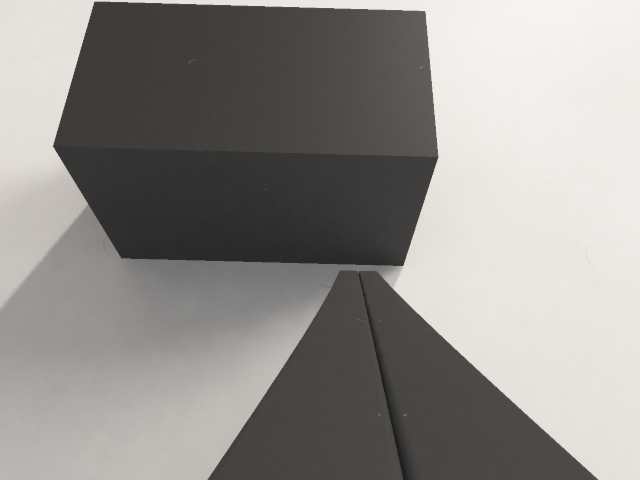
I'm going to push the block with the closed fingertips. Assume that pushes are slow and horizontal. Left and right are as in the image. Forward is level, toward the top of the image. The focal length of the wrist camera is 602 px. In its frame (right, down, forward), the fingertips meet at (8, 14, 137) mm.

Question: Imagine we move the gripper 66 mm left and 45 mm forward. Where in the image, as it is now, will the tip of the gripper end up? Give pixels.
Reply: (100, 139)

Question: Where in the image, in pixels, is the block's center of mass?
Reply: (261, 144)

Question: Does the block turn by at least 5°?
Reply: Yes

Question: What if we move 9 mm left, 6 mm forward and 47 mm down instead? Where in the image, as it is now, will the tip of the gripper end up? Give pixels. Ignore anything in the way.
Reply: (313, 343)

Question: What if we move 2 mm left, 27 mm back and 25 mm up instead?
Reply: (361, 396)

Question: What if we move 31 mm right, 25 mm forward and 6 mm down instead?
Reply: (473, 221)
